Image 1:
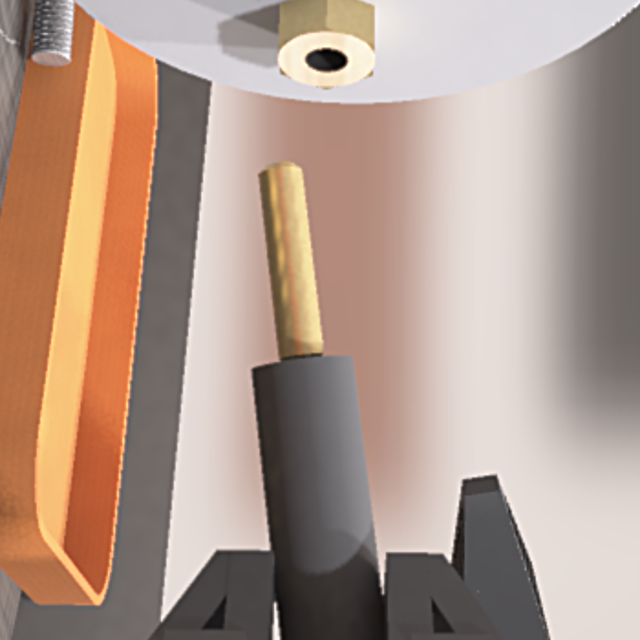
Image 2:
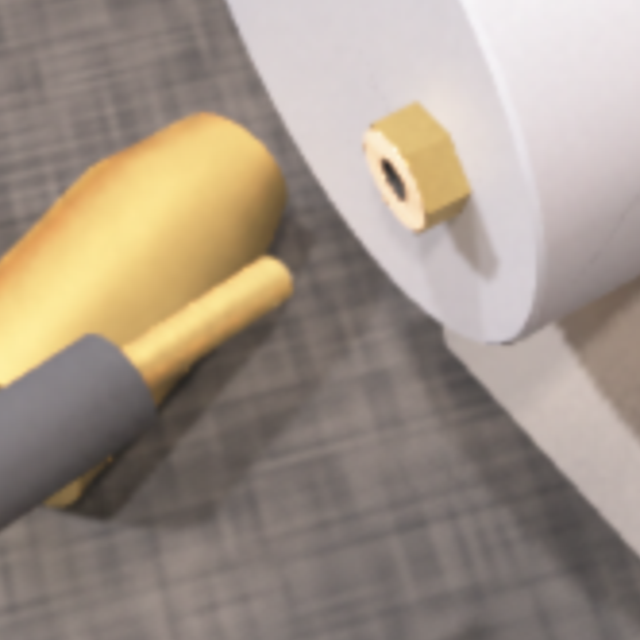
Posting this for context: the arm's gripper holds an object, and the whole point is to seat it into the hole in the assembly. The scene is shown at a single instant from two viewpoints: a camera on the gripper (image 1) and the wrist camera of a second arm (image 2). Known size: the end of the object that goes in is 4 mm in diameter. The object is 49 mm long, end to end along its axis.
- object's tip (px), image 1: (279, 166)
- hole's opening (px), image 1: (326, 60)
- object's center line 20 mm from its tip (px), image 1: (304, 386)
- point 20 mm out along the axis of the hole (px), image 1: (322, 249)
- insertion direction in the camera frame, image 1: [0.01, -0.89, 0.45]
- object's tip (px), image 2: (280, 274)
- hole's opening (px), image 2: (394, 180)
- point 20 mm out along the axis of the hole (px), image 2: (187, 286)
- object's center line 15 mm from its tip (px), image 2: (145, 363)
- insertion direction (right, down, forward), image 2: [0.80, -0.49, 0.34]
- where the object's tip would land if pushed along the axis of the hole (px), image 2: (398, 213)
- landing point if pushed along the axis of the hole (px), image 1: (283, 57)
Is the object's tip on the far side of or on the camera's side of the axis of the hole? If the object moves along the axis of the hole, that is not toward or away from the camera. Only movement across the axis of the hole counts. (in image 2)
far side
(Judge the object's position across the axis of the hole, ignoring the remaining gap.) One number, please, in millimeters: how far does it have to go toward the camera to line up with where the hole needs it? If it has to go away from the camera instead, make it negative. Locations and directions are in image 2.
+3 mm
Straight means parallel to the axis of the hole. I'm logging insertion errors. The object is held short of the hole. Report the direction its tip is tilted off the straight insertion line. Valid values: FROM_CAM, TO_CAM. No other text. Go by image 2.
FROM_CAM
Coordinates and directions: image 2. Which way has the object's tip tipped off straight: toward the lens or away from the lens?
Away from the lens, by 16°.
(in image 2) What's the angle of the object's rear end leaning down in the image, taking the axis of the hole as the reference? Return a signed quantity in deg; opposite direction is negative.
5
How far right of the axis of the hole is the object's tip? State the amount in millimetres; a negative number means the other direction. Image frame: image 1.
-4
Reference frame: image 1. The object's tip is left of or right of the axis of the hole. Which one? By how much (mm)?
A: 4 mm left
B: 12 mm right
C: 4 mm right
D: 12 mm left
A
